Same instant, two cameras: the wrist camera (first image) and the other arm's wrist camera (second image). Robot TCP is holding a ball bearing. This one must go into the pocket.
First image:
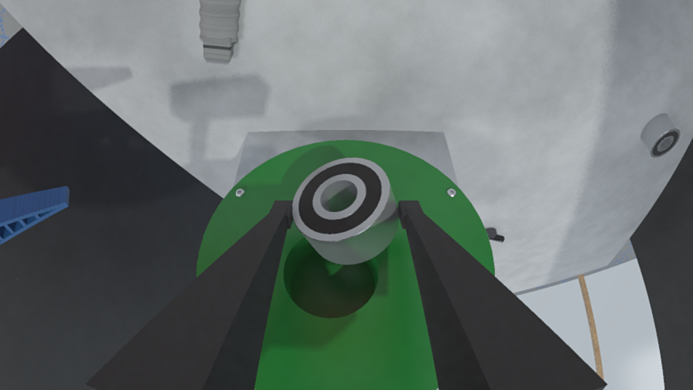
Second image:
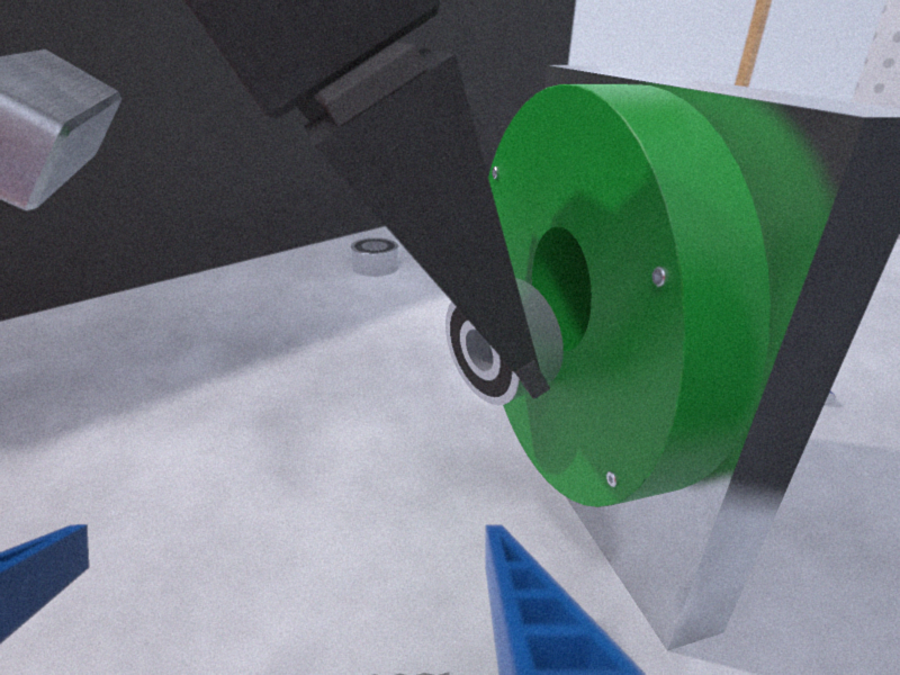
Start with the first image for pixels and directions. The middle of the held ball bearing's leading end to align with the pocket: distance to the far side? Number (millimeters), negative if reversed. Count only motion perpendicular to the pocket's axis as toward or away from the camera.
-23.2
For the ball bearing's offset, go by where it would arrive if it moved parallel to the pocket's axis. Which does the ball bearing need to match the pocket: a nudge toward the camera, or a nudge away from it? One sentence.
It needs a nudge toward the camera.
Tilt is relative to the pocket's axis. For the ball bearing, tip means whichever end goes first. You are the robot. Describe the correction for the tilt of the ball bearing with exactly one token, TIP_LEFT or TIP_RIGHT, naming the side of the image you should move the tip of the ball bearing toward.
TIP_LEFT
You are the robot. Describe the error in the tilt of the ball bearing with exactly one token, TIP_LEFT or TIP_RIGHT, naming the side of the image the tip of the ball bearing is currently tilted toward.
TIP_RIGHT
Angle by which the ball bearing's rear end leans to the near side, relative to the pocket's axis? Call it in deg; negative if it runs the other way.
-5
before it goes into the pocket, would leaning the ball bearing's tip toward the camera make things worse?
yes
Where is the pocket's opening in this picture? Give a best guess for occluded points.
(330, 271)
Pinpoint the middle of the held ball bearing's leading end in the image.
(353, 222)
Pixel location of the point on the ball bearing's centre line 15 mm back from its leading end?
(344, 205)
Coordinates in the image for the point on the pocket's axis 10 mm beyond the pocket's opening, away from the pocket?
(329, 264)
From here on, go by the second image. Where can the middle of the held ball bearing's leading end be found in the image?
(522, 332)
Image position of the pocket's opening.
(558, 289)
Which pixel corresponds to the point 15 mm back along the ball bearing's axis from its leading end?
(494, 344)
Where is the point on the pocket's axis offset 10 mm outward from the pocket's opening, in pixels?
(534, 292)
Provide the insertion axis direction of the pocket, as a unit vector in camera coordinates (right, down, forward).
[0.95, -0.12, 0.28]
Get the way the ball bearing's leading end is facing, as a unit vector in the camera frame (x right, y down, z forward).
[0.81, -0.32, 0.49]
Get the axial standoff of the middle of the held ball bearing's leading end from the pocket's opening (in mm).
7.6
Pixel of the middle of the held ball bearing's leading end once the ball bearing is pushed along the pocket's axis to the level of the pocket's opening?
(539, 330)
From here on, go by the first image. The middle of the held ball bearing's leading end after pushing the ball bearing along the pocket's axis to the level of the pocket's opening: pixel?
(353, 229)
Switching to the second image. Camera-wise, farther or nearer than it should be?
Farther
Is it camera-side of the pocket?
No.
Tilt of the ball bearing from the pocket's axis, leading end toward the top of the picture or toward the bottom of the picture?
Up
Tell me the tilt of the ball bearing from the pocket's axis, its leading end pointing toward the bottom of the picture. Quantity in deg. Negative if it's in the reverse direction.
-12
